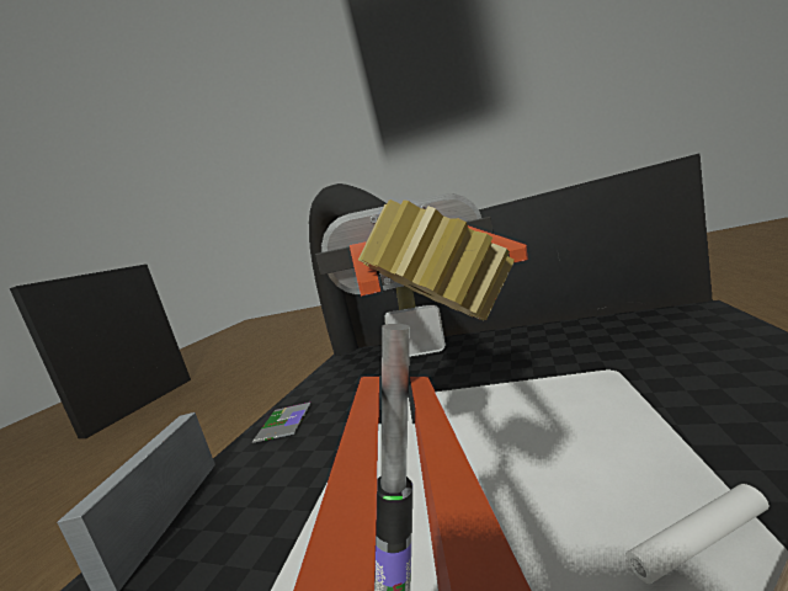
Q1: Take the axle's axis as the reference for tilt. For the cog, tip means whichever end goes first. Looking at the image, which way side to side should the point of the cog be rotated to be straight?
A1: Right
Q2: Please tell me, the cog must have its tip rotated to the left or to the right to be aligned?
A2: To the right.
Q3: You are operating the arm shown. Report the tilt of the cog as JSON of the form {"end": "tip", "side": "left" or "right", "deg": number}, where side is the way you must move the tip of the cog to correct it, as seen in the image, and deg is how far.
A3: {"end": "tip", "side": "right", "deg": 24}
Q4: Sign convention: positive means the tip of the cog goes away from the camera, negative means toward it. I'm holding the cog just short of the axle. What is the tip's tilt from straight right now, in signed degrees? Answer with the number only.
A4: -10
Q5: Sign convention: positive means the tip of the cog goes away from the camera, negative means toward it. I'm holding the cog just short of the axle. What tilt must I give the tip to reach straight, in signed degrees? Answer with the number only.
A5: 10
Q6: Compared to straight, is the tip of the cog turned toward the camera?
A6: Yes
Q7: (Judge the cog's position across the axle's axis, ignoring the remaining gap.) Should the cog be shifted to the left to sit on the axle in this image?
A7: Yes
